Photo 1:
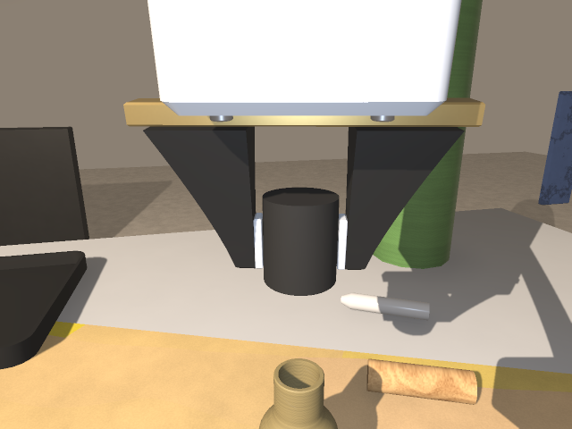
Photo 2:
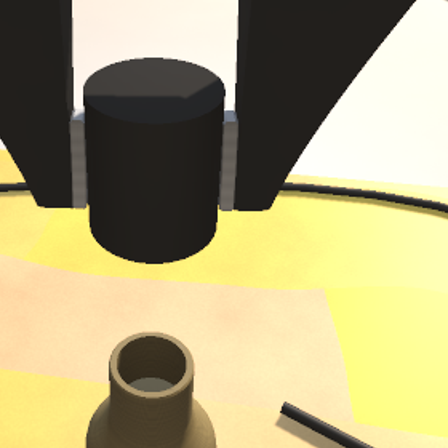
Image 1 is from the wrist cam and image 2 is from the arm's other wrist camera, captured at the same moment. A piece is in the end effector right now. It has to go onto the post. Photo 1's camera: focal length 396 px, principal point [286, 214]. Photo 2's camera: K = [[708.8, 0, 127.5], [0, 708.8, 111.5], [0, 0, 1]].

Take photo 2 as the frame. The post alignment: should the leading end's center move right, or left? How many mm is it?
0.0 mm

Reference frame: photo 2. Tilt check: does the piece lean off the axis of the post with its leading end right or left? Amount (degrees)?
0°

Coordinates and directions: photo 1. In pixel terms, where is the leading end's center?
[299, 278]

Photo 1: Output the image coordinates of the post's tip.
[299, 373]

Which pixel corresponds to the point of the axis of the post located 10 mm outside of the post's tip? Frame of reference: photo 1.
[299, 348]

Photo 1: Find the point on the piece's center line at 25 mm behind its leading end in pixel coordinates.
[300, 200]

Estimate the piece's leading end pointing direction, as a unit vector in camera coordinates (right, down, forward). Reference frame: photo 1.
[0.00, 0.96, 0.29]

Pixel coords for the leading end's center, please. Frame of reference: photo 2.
[152, 222]

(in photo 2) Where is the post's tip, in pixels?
[151, 363]

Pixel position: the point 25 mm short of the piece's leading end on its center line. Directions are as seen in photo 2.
[153, 96]

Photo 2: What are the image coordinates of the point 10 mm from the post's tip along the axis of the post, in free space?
[151, 326]

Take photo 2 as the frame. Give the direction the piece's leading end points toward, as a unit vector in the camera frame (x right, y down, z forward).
[0.01, 0.87, 0.49]

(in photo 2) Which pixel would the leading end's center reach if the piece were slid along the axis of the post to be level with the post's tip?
[151, 361]

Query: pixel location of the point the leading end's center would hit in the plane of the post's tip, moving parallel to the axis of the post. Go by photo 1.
[298, 374]
